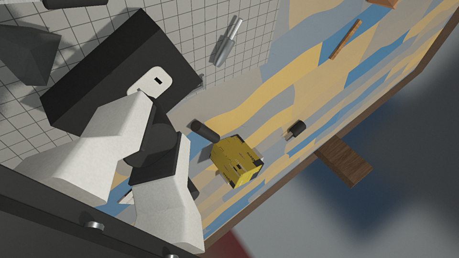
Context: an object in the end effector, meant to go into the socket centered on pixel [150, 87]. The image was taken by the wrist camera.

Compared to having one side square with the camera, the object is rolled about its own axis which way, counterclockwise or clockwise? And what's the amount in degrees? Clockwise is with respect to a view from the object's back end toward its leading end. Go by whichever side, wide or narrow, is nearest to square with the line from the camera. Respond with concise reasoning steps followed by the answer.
Across its leading end, its midline runs from (121, 108) to (142, 91)
Square to the camera, that would run from (118, 104) to (145, 95)
So it's rolled about 22° counterclockwise
Final answer: Counterclockwise, 22°
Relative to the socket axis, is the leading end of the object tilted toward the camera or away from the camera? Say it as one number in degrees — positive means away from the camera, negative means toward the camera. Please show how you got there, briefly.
If it were straight, the object would be seen about 45° from end-on
It's seen about 28° from end-on
Its back end leans 45 - 28 = 17° toward the camera, so its leading end points away from the camera
Final answer: 17
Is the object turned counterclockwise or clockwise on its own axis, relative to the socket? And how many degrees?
Clockwise, 4°
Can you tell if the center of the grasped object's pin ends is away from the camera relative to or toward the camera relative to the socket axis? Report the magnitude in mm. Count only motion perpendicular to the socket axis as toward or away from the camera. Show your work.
Leading end at (132, 100), socket at (150, 87)
Gap along the axis ≈ 22.6 mm
Pushed straight in, it lands at (115, 75)
Its miss has a component of 28.9 px toward the camera
Scale that way ≈ 1.3 px/mm
Offset = 28.9 / 1.3 = 22.2 mm
Final answer: Toward, 22.2 mm
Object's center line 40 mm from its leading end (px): (149, 143)
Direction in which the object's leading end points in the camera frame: [-0.45, -0.52, 0.72]
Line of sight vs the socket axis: 45°
